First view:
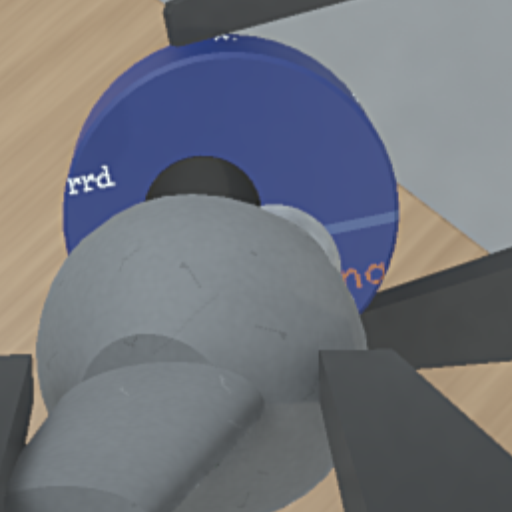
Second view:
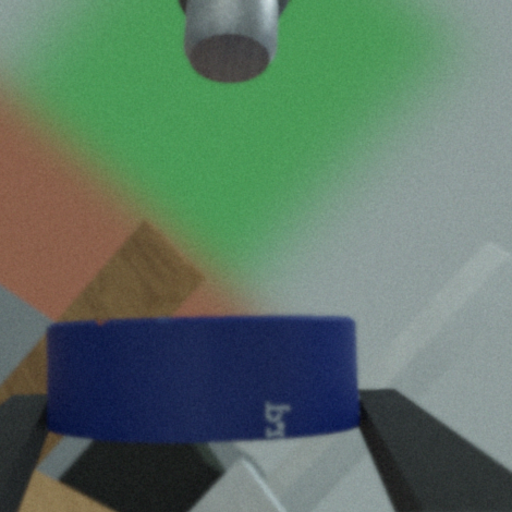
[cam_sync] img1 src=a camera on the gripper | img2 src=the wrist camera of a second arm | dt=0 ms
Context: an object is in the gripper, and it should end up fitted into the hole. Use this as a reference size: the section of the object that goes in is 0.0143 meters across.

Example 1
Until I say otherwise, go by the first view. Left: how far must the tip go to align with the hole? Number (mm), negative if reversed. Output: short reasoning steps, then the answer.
Tip at x=282, y=261, hole at x=202, y=213
Gap along the axis ≈ 39.5 mm
Pushed straight in, it lands at x=261, y=173
Its miss has a component of 64.3 px right
Scale that way ≈ 7.15 px/mm
Offset = 64.3 / 7.15 = 9.0 mm
Answer: 9.0
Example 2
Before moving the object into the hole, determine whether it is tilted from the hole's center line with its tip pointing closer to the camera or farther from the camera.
Farther
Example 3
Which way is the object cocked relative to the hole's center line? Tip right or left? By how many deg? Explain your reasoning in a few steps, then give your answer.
Tip at x=282, y=261
50 mm back along its center line: x=144, y=424
If it were straight, that would be at x=328, y=449
The difference has a component of 177.8 px left
At about 12.1 px/mm, that's 177.8 / 12.1 = 14.7 mm
Its back end leans asin(14.7 / 50) = 17° that way, so its tip points right
Answer: Right, 17 degrees
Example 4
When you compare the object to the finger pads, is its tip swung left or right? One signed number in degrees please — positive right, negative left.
17
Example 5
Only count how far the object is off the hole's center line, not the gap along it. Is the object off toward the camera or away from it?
toward
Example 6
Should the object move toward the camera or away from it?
away
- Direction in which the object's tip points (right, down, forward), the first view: [0.38, -0.24, 0.89]
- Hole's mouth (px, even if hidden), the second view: x=209, y=321
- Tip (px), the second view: x=229, y=59
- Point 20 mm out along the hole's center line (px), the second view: x=206, y=198
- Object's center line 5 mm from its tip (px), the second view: x=230, y=32
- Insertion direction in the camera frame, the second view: [0.02, 1.00, -0.06]
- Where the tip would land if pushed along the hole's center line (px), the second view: x=236, y=319
